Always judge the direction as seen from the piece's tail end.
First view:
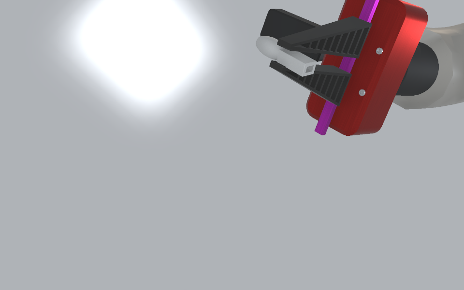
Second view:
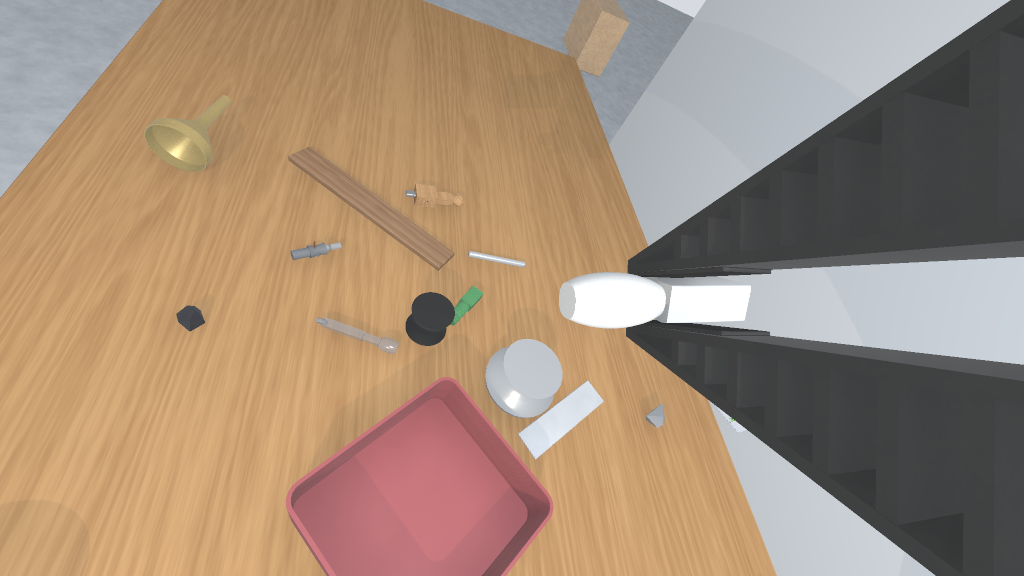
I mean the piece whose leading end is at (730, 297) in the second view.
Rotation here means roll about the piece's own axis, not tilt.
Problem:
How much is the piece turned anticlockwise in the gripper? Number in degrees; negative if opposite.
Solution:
-14
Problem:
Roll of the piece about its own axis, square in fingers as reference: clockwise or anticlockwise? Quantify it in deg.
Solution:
Clockwise, 14 degrees
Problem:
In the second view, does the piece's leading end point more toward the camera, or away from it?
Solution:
Away
